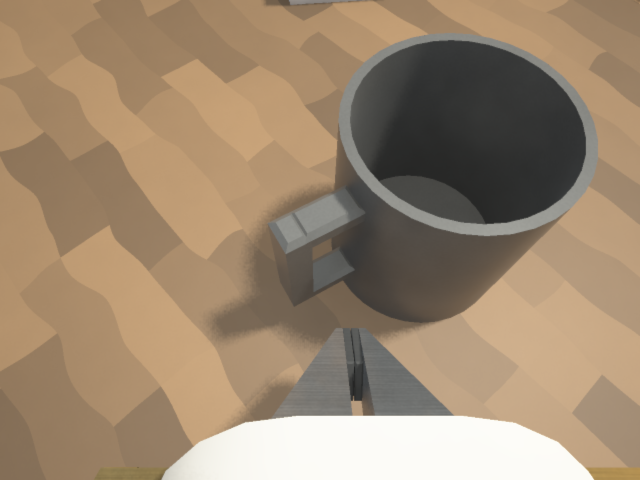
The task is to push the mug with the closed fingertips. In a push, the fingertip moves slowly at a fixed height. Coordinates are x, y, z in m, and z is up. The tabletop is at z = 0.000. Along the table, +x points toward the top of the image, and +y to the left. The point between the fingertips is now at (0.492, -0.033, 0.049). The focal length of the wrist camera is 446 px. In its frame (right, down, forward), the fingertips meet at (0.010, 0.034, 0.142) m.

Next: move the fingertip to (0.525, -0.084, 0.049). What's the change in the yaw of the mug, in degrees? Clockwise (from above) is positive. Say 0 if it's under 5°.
-26

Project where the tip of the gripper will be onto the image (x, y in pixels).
(491, 252)

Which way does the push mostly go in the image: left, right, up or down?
right

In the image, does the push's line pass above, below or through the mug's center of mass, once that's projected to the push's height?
Below it

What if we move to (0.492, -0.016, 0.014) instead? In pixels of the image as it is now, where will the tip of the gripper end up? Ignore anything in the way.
(299, 365)

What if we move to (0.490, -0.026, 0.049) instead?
(327, 350)

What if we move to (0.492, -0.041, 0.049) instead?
(374, 345)

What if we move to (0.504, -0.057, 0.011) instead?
(403, 336)

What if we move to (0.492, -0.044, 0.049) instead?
(384, 346)
